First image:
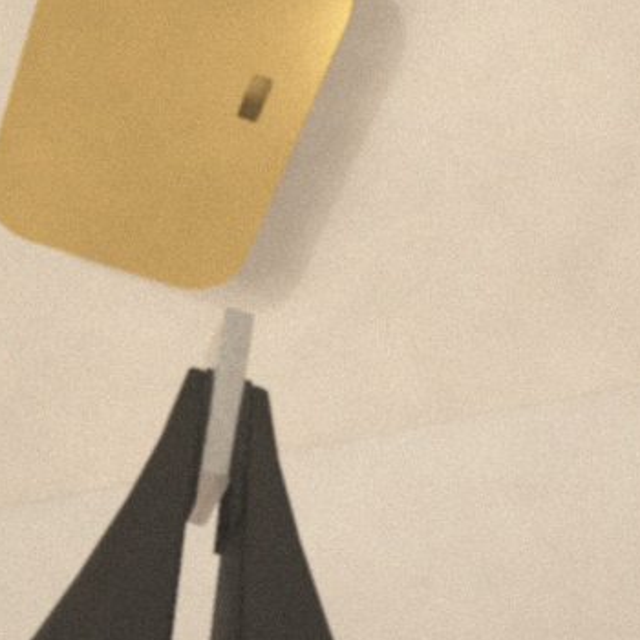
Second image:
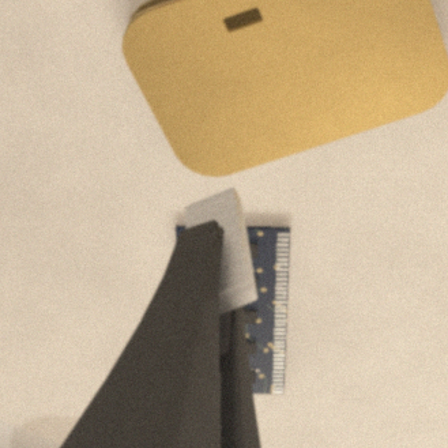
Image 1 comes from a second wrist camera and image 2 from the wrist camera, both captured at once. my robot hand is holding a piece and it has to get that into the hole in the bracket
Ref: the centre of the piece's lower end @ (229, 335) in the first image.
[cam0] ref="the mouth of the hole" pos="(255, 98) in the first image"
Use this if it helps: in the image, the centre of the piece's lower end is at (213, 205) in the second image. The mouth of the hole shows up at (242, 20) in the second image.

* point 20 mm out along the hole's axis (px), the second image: (239, 53)

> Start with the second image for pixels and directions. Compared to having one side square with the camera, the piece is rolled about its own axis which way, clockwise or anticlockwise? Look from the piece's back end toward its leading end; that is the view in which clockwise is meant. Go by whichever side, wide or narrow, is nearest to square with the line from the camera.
anticlockwise
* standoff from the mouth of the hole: 0.0822 m
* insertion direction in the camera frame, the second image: [-0.06, -0.49, 0.87]

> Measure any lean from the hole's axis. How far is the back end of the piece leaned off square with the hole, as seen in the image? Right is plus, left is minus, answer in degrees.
7°

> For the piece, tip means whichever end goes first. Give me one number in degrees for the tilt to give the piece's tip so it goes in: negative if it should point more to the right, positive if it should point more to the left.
-7°

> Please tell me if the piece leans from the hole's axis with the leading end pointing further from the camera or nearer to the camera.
further
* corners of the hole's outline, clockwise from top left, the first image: (253, 72), (274, 80), (256, 123), (235, 116)

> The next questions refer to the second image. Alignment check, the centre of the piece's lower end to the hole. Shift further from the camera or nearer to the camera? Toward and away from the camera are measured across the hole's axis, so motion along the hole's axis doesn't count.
nearer
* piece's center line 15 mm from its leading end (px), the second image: (218, 254)
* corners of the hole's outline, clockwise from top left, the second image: (221, 19), (257, 6), (264, 21), (228, 33)
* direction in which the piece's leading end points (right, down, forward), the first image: [0.00, -0.60, 0.80]
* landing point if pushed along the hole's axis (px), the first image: (258, 90)
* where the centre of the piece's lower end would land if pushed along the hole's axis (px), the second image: (236, 21)
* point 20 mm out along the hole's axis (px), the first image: (249, 143)
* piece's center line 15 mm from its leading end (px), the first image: (215, 418)
